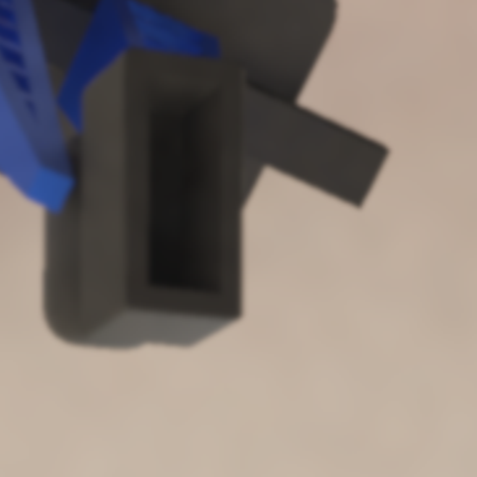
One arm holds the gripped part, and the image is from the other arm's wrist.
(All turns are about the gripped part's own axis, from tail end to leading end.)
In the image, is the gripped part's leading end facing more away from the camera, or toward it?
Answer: Toward

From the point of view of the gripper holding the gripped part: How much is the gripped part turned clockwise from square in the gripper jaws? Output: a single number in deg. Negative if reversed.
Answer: 17

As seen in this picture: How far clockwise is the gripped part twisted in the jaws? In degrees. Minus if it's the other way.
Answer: -17

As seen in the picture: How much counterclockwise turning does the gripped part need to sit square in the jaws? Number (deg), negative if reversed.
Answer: -17
